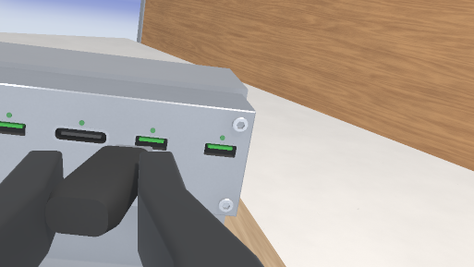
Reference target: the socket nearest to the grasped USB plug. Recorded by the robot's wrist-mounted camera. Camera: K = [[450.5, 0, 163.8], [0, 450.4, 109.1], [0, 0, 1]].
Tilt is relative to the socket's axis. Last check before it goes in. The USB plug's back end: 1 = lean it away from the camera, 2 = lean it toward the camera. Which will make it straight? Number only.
1
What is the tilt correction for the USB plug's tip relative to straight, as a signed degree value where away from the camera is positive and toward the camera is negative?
-6°
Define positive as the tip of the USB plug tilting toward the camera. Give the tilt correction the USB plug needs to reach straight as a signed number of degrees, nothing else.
6
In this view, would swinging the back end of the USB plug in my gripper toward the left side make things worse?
Yes
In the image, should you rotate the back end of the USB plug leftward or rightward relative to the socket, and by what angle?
Rightward, 12°
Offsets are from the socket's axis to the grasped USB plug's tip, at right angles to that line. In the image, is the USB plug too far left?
Yes
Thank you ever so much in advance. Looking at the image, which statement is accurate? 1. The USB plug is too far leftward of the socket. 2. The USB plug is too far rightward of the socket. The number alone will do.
1
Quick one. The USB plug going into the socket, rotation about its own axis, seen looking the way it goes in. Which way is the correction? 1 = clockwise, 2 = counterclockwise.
1
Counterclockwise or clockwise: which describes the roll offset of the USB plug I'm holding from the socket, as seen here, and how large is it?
Counterclockwise, 6°.
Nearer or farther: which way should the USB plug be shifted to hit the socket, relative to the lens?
Farther
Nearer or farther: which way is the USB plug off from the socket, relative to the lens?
Nearer
